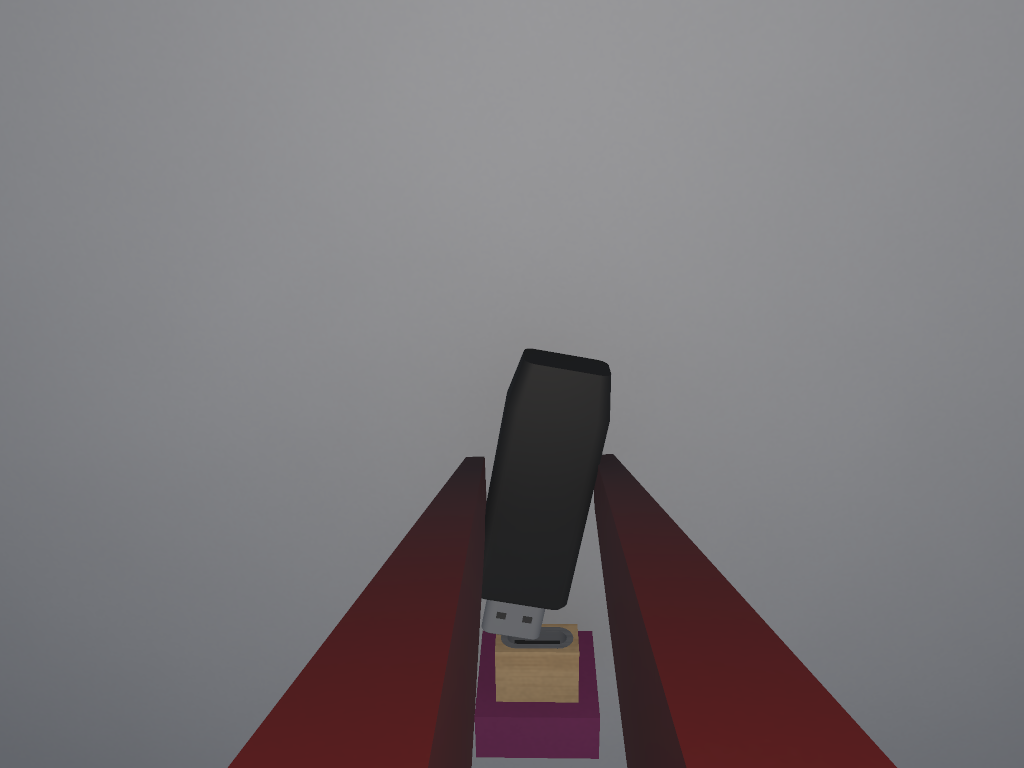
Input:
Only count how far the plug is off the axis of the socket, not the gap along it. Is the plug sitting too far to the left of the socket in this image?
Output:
Yes

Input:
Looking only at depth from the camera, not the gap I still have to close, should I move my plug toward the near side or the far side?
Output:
Toward the far side.

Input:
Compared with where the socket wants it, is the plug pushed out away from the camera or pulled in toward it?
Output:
Pulled in

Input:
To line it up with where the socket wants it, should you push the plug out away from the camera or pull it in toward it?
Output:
Push out

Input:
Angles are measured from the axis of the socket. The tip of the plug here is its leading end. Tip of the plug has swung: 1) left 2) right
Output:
1

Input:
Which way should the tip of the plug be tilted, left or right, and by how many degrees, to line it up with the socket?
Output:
Right, 11 degrees

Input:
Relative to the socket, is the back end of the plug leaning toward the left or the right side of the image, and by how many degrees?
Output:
Toward the right side, 11 degrees

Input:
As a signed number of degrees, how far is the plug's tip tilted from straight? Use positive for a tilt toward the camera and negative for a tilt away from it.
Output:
+3°

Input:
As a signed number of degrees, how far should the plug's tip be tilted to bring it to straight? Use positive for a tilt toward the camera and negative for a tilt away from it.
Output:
-3°
